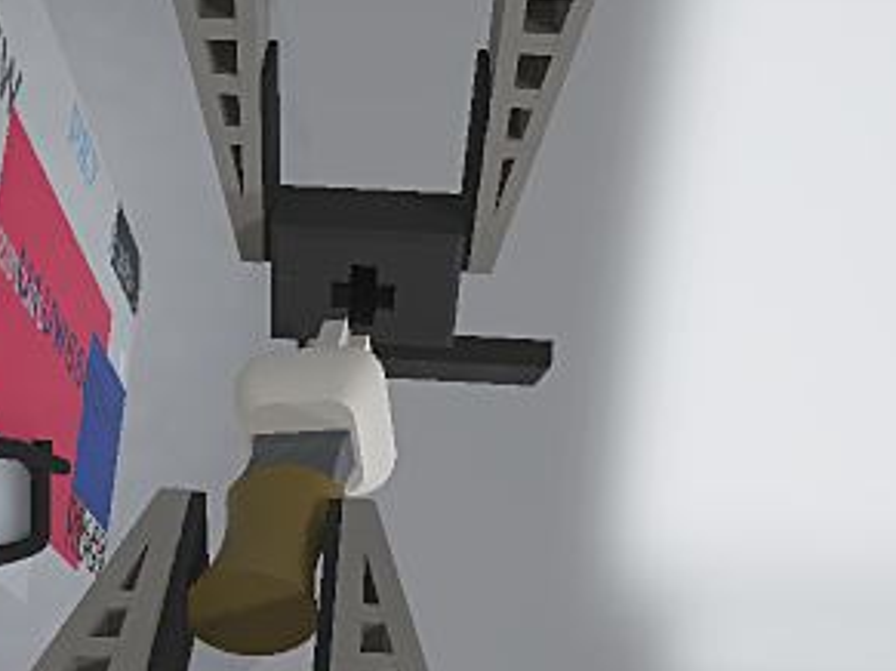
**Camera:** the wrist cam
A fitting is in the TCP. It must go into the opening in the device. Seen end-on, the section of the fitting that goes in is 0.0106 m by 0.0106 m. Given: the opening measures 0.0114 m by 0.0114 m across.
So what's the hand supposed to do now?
Tilt the fitting's back end 6° to the right, pivoting on its tip. Roll it 11° clockwise, as seen from its back end. Move the fitting 3.1 mm to the right and 5.2 mm nearer to the camera. Then guide it straight in.
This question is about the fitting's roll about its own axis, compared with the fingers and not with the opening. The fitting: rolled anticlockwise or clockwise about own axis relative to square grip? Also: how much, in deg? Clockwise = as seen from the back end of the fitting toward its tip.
Anticlockwise, 11°
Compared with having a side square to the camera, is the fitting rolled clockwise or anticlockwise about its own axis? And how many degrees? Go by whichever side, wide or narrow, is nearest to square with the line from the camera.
Anticlockwise, 26°
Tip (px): (340, 347)
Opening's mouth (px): (362, 296)
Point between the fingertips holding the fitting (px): (267, 534)
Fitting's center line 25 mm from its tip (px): (316, 416)
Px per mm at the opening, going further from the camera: 5.2
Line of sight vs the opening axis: 25°
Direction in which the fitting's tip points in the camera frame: [0.16, -0.59, 0.79]
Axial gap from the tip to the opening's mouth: 10.1 mm
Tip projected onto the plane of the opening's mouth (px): (343, 321)
